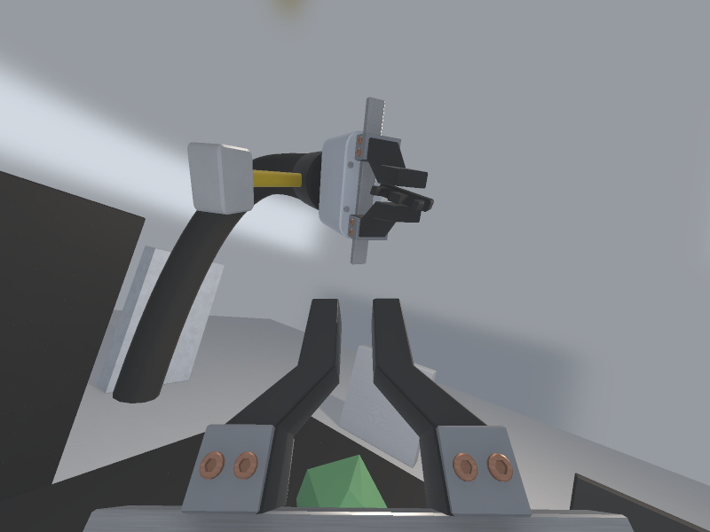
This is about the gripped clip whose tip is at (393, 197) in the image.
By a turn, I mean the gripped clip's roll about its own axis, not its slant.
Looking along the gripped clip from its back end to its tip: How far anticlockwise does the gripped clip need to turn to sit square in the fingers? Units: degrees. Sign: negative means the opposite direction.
-12

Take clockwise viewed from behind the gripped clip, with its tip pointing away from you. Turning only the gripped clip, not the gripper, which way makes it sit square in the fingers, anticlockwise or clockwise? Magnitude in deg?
clockwise, 12°

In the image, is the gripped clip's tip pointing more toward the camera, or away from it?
toward
